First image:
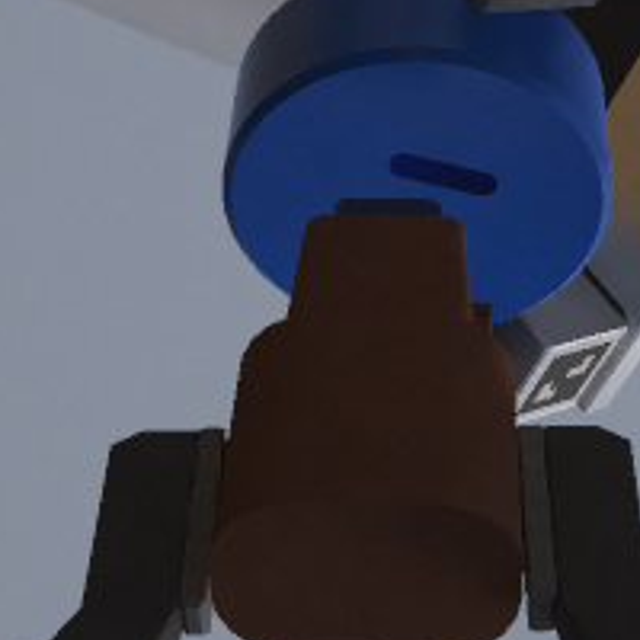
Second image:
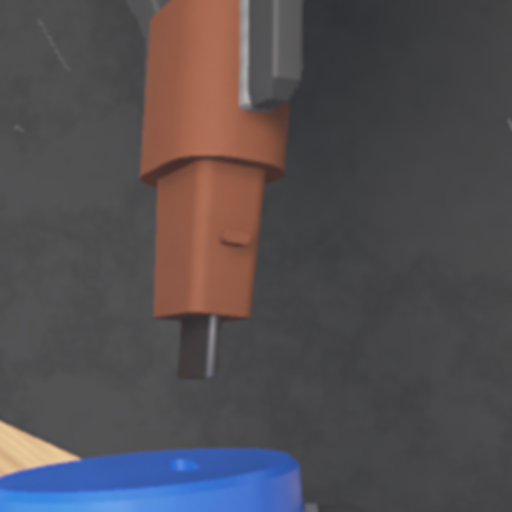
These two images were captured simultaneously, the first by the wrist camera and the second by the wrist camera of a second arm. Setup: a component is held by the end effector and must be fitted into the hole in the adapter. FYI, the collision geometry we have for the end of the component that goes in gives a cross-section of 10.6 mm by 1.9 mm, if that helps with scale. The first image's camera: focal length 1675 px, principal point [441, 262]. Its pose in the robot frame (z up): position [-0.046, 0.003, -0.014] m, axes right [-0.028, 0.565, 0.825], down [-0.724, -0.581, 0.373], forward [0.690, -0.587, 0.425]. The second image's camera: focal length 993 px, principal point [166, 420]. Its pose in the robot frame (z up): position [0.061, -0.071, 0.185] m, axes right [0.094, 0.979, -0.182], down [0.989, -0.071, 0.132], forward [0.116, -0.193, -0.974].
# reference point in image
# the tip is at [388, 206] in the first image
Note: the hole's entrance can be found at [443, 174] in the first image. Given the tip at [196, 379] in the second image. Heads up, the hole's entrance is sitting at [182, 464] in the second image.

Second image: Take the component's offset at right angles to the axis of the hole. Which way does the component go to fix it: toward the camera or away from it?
Toward the camera, 7 mm.
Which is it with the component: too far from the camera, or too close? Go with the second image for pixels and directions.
Too far from the camera, 7 mm.
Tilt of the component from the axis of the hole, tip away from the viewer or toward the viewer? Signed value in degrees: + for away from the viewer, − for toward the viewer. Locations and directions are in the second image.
-4
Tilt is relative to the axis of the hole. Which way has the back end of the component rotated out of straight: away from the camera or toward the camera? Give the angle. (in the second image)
Away from the camera, 4°
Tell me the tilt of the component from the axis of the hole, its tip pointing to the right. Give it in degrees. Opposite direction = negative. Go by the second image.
-9
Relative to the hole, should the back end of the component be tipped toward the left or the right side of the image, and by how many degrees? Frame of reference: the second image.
Toward the left side, 9 degrees
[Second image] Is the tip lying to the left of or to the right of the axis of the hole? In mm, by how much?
right, 3 mm
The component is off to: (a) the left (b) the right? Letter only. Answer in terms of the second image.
b
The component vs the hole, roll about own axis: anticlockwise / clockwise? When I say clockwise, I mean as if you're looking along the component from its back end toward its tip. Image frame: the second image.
anticlockwise
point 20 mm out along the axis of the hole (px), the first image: [441, 313]
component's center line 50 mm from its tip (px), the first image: [366, 580]
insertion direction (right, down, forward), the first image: [0.01, -0.71, 0.71]
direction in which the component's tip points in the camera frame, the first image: [0.01, -0.58, 0.81]
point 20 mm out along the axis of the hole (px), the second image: [169, 314]
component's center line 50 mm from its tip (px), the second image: [220, 19]
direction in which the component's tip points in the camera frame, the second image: [-0.07, 1.00, 0.01]
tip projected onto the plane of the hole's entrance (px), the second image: [203, 456]
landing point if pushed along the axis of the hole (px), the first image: [391, 133]
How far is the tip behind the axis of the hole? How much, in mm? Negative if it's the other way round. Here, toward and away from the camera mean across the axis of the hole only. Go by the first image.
-5
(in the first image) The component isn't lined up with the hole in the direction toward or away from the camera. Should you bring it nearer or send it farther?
Farther
